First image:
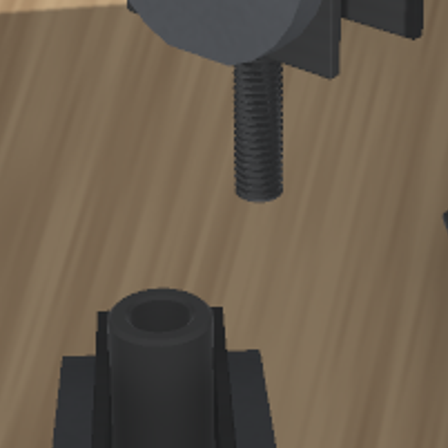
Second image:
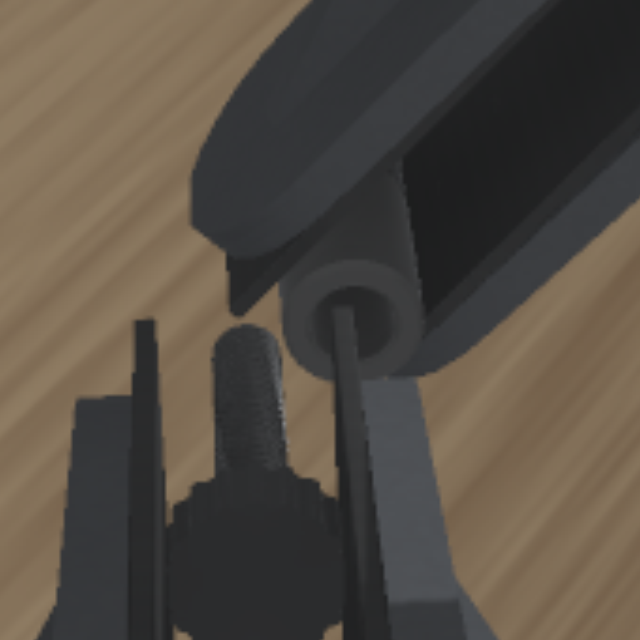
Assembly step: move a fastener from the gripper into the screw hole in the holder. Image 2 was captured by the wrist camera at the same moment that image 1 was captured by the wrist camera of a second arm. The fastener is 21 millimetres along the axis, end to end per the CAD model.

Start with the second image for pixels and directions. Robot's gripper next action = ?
Move the fastener 6 mm right and 5 mm away from the camera. Then push it straight in.
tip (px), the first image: (258, 192)
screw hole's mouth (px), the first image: (160, 313)
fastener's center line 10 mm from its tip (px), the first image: (258, 77)
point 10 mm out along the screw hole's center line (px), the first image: (157, 203)
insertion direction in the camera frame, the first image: [0.02, 0.95, 0.32]
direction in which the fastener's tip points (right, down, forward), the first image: [0.02, 0.95, 0.32]
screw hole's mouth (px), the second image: (353, 326)
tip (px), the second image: (246, 352)
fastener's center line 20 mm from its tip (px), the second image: (256, 571)
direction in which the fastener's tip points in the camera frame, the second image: [-0.07, -0.32, 0.95]
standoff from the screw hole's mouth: 10 mm
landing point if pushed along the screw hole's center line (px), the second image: (241, 259)
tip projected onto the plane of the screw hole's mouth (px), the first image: (259, 303)
